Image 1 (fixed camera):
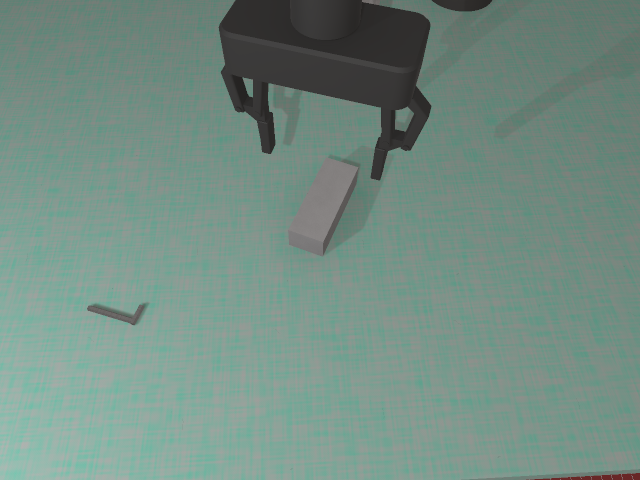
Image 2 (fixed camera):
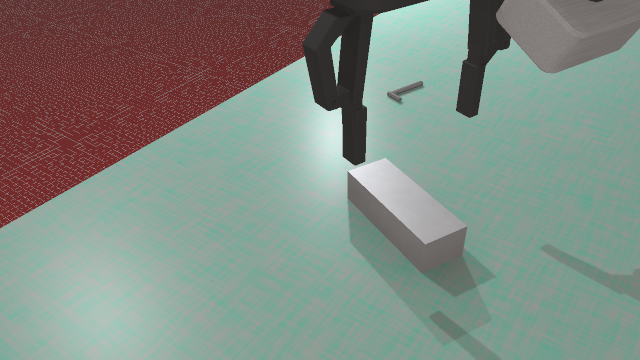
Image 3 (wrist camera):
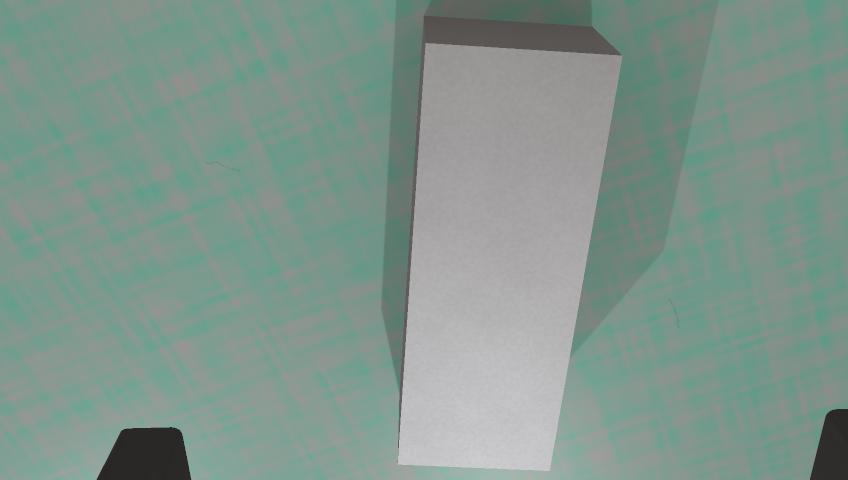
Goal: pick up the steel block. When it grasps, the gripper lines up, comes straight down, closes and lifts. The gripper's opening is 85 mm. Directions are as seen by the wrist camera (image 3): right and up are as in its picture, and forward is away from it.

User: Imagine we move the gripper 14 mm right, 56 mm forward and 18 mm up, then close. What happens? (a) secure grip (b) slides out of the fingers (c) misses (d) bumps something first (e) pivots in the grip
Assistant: a

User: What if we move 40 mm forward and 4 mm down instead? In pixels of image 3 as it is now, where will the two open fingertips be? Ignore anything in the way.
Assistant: (253, 424) and (709, 411)

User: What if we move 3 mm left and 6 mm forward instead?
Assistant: (182, 450) and (773, 434)

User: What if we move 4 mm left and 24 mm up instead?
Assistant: (157, 289) and (784, 272)
